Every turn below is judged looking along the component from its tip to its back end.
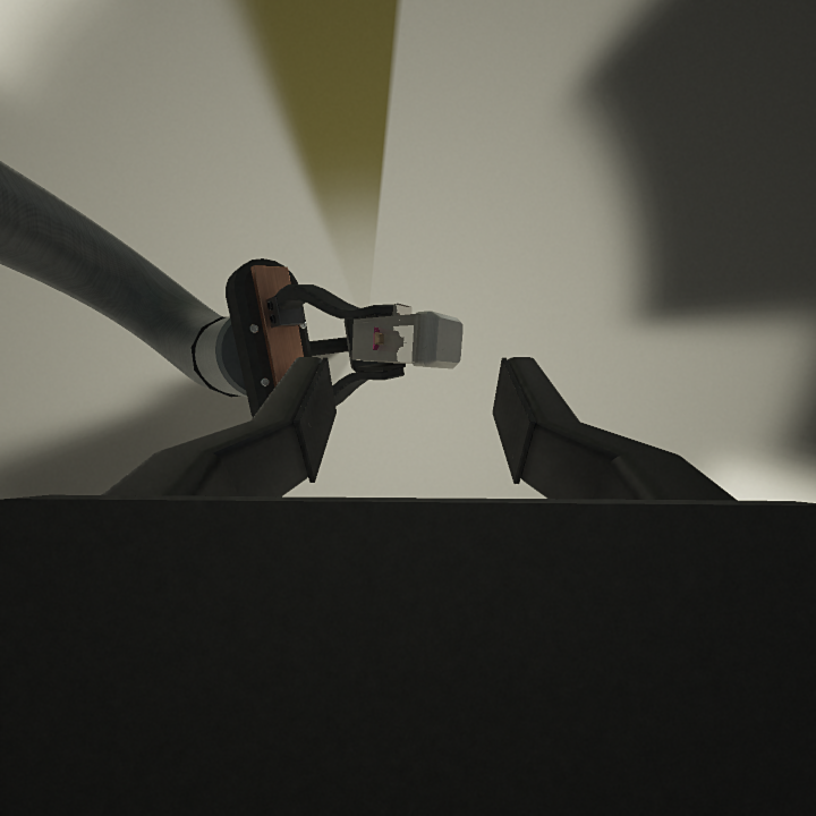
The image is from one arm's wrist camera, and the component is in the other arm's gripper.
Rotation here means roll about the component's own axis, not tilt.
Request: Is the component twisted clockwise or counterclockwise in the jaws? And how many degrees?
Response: 11.1° clockwise
